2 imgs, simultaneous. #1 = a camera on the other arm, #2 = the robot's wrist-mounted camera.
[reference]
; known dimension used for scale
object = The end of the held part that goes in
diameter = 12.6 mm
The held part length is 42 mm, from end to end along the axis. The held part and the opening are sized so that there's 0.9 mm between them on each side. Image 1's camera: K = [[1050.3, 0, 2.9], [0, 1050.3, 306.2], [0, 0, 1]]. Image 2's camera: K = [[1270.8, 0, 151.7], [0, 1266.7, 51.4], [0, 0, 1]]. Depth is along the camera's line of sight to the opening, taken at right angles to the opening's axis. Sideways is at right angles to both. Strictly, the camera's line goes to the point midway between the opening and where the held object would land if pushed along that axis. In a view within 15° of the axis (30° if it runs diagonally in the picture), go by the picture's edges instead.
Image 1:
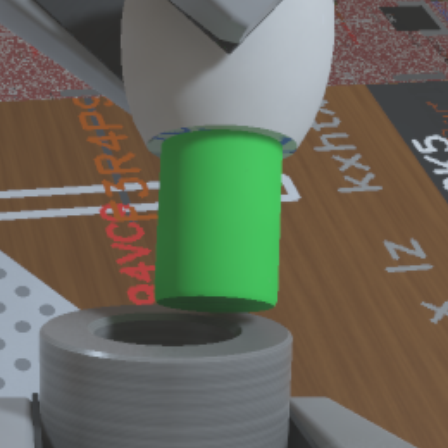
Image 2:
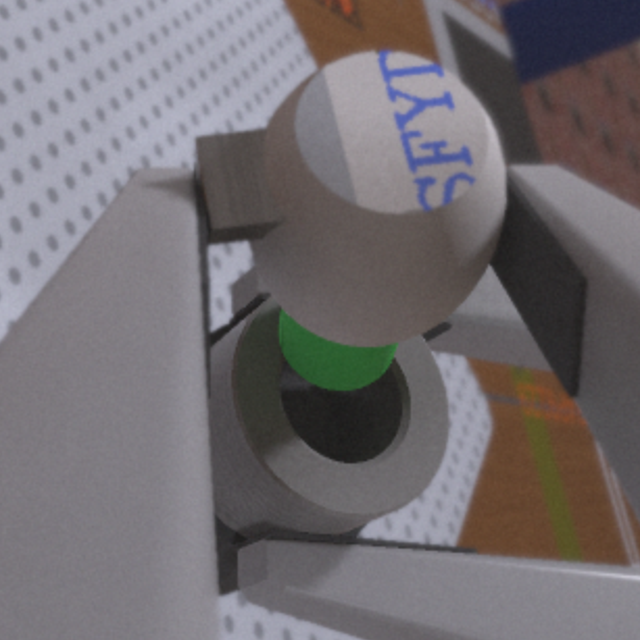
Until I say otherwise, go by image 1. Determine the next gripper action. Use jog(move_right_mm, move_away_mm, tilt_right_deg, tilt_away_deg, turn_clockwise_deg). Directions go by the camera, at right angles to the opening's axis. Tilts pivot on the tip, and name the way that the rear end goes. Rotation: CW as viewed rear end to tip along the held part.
jog(-5.1, -2.4, -1, -19, 0)
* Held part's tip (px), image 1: (214,304)
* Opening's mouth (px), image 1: (163,328)
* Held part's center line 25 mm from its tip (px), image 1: (224,73)
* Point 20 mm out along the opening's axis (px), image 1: (167,131)
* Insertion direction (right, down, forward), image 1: [0.01, 0.98, 0.20]
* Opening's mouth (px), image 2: (344,393)
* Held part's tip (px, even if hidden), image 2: (336,336)
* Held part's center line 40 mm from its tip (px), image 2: (387,142)
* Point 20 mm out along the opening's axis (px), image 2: (436,335)
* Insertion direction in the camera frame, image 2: [-0.31, 0.49, 0.81]
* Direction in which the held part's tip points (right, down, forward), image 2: [0.01, 0.58, 0.81]
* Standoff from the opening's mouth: 2.1 mm
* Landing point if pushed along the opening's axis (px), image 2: (328,342)
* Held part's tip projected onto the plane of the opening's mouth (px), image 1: (214,324)
